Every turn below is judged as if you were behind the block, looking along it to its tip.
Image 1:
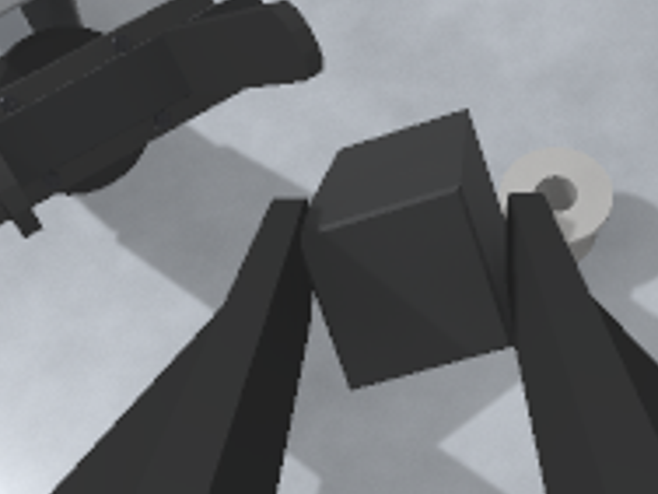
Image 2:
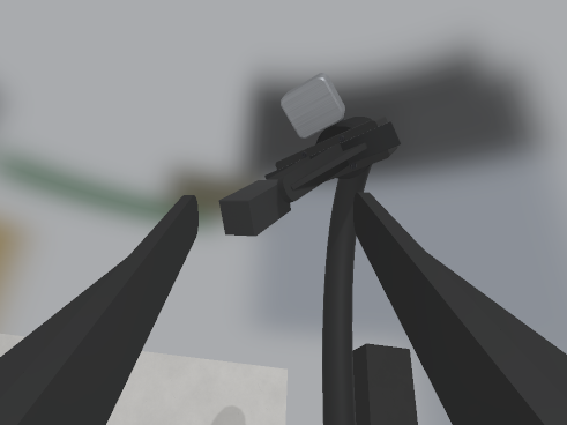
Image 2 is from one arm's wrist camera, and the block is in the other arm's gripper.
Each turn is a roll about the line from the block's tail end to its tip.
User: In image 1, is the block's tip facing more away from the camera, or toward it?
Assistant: Away
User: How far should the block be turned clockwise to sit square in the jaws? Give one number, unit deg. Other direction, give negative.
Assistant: 17
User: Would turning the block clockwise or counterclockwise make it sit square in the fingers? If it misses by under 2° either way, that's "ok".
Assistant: Clockwise
